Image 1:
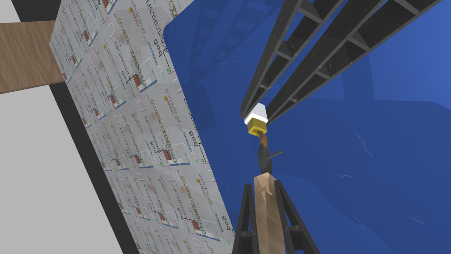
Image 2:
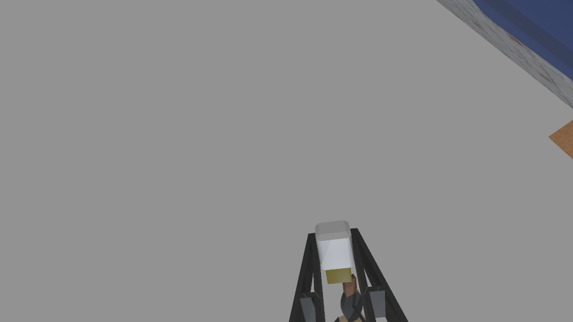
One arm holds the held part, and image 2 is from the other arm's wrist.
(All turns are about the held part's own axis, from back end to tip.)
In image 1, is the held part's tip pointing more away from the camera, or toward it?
away

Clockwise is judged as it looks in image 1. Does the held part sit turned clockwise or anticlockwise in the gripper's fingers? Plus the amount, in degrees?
anticlockwise, 29°
